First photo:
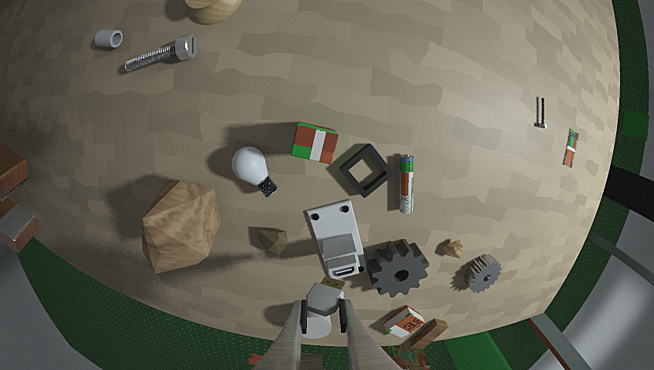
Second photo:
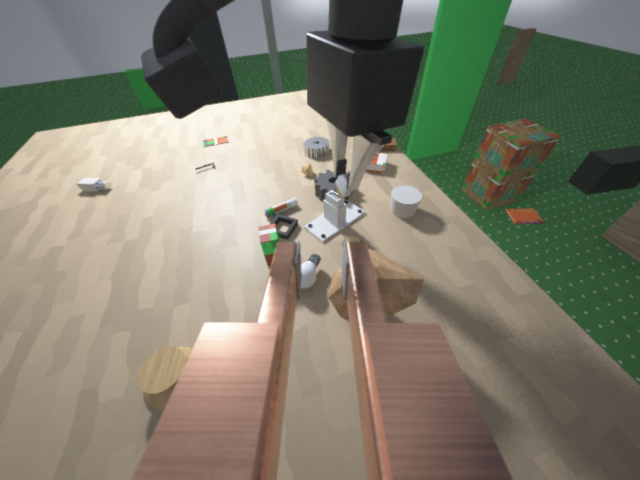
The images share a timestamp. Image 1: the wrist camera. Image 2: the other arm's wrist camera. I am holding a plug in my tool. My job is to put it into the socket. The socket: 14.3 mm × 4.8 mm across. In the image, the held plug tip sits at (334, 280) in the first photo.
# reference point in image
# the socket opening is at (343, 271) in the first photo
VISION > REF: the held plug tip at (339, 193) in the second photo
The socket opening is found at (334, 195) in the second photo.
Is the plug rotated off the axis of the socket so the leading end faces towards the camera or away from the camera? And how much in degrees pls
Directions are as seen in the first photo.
towards, 3°
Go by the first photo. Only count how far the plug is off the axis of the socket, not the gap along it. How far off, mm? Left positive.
6.8 mm
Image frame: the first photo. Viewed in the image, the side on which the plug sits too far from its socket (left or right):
Left
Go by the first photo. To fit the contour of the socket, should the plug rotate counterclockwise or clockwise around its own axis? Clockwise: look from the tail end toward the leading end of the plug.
counterclockwise
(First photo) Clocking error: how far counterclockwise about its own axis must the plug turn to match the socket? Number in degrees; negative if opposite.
15
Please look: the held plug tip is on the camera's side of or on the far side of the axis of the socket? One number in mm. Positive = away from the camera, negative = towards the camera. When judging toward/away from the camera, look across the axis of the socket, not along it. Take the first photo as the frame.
1.4
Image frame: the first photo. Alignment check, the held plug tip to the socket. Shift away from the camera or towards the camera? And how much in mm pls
towards, 1.4 mm
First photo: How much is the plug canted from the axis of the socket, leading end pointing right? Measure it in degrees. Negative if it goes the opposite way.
27
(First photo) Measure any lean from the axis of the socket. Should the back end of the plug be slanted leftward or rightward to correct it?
It should be slanted rightward.
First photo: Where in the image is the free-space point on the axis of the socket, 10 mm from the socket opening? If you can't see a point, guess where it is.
(345, 281)
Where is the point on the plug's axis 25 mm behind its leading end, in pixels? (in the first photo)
(318, 308)
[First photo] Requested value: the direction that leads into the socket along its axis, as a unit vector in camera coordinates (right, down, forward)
[-0.04, -0.28, 0.96]
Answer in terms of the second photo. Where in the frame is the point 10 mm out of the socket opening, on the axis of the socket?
(334, 188)
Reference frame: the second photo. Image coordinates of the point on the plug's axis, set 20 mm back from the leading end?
(345, 183)
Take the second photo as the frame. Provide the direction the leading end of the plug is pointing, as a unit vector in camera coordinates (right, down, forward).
[-0.25, 0.34, 0.91]
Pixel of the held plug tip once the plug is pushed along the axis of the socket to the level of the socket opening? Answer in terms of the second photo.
(339, 198)
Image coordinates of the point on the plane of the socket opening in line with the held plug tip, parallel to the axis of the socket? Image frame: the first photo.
(334, 274)
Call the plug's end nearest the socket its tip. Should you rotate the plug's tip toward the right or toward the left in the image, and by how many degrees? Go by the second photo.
Toward the right, 18°
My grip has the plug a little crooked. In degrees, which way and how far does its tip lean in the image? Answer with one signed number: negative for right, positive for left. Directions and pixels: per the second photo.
18°
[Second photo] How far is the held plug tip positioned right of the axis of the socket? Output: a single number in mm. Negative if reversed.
5.2
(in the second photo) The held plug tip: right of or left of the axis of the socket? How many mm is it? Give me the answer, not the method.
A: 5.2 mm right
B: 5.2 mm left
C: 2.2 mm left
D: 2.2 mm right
A
